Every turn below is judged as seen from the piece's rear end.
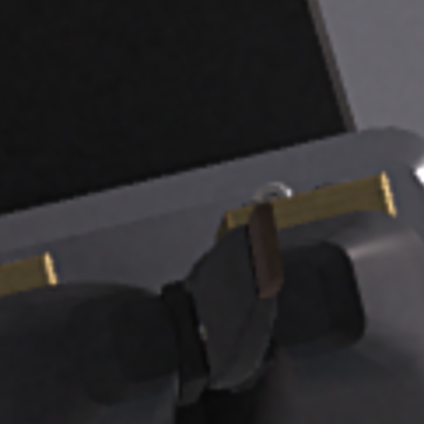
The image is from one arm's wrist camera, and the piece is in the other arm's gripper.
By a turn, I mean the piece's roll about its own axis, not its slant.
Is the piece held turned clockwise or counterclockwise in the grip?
counterclockwise
